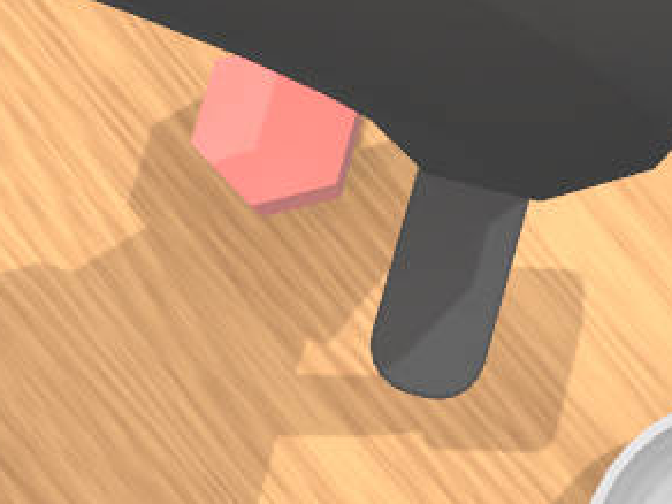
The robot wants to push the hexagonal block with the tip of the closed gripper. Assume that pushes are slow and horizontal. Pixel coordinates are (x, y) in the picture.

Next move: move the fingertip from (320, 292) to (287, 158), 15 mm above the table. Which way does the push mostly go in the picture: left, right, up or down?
up

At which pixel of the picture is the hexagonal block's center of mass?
(279, 130)

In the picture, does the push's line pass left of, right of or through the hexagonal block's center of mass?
Through it

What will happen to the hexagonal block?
It slides along with almost no turn.
